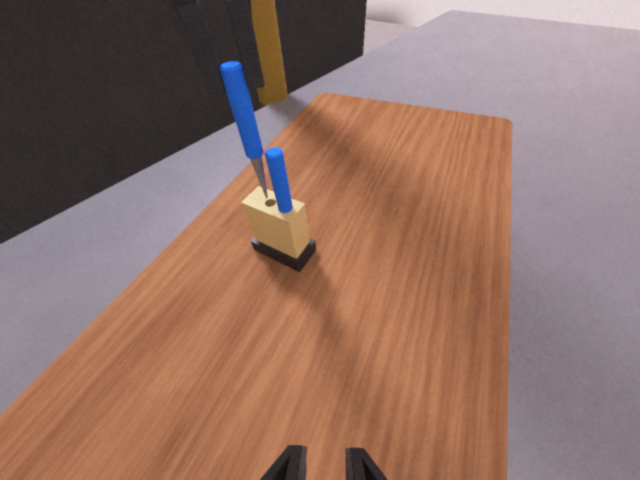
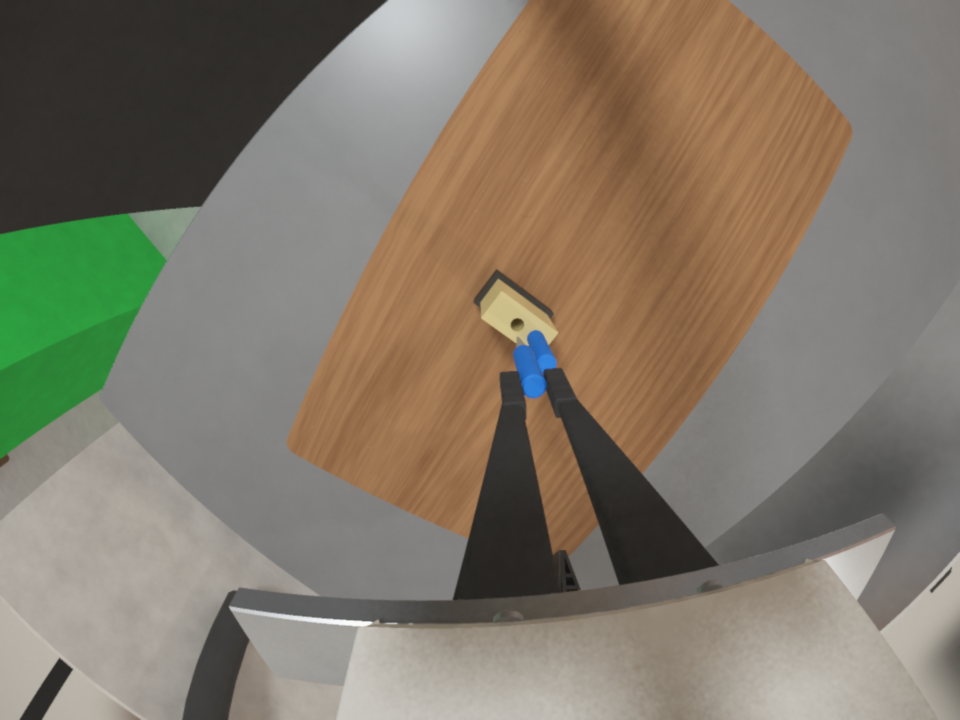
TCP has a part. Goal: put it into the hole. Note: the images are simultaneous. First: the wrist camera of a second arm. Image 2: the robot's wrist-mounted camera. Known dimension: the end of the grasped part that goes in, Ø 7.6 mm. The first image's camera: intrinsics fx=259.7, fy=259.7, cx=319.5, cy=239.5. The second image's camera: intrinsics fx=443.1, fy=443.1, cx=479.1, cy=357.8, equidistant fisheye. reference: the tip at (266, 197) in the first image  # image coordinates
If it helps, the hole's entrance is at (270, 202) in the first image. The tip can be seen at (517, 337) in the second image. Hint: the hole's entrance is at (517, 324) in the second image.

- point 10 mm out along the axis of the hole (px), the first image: (267, 192)
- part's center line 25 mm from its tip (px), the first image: (258, 166)
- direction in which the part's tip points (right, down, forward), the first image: [0.06, 0.65, 0.76]
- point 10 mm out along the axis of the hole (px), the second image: (518, 329)
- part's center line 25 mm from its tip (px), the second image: (521, 349)
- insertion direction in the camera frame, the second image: [0.00, -0.33, 0.94]
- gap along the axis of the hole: 0.9 cm
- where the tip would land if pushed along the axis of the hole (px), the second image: (516, 332)
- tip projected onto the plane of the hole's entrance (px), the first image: (269, 207)
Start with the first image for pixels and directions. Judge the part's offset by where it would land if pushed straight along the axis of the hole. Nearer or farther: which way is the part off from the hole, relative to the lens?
Nearer
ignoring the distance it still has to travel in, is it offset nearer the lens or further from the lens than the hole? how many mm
nearer the lens, 5 mm
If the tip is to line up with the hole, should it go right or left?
right
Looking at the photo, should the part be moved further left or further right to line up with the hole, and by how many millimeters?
Further right, 1 mm
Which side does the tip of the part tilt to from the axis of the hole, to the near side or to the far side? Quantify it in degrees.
2 degrees to the near side
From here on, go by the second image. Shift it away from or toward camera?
Toward
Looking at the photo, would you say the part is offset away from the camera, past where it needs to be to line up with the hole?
Yes
